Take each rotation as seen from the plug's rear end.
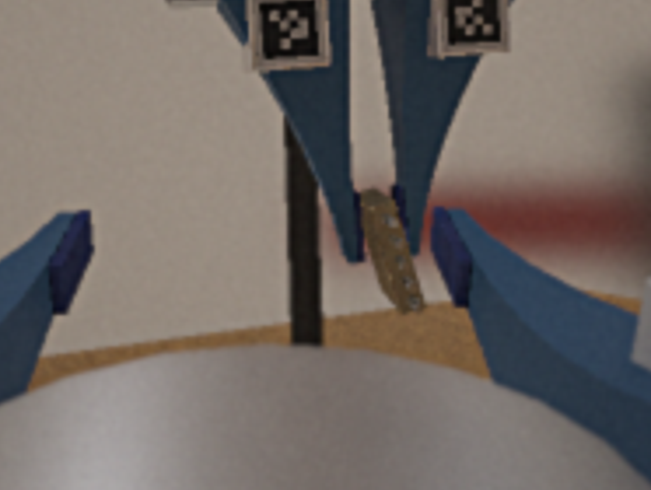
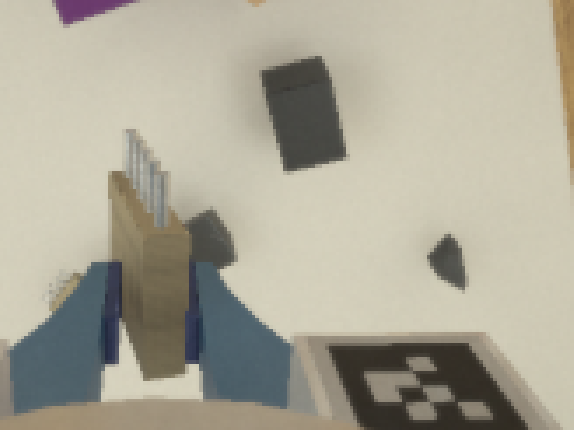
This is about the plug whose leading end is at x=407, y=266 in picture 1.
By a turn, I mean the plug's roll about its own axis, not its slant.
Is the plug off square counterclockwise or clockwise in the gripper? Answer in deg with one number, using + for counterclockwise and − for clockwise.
-13
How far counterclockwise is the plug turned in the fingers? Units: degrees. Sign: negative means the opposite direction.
-13
